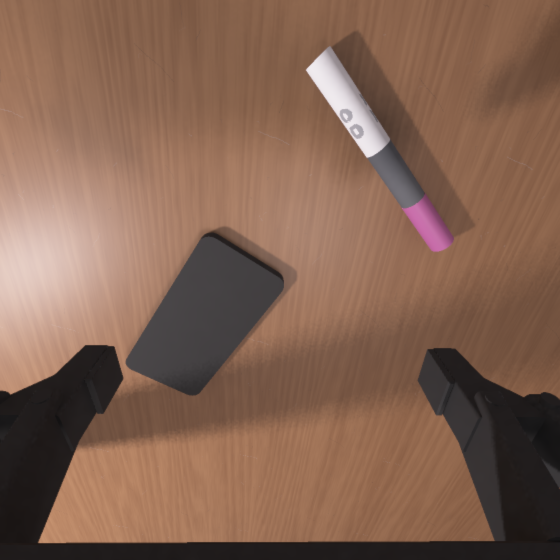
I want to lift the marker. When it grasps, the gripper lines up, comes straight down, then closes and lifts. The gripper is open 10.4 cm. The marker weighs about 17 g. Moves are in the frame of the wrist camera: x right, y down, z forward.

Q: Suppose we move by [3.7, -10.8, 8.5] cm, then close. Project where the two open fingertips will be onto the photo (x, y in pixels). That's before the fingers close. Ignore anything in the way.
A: [251, 150] and [419, 153]

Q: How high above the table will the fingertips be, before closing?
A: 0.3 cm

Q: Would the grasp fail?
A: No
